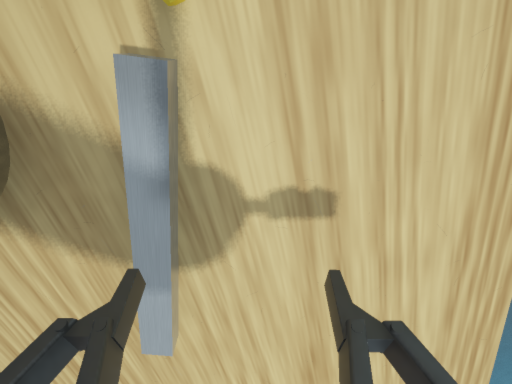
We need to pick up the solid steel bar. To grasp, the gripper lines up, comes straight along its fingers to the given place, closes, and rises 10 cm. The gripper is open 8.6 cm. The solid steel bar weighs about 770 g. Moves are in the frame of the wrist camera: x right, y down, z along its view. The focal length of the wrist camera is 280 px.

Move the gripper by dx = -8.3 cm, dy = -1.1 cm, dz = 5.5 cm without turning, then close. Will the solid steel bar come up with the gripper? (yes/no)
yes

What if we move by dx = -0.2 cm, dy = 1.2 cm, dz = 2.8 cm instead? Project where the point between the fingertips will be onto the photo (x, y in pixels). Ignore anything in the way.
(234, 284)

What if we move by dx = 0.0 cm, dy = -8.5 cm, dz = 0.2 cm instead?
(234, 96)
